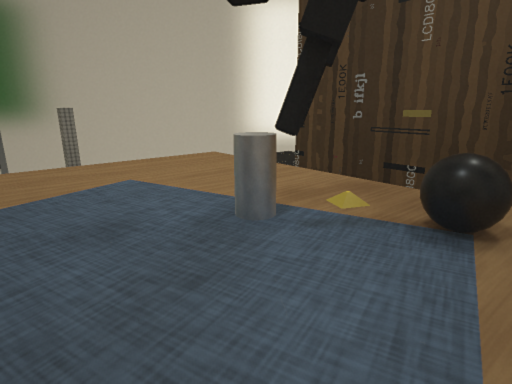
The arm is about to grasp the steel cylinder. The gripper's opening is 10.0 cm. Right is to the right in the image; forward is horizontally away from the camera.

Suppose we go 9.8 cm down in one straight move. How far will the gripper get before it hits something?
About 8.2 cm
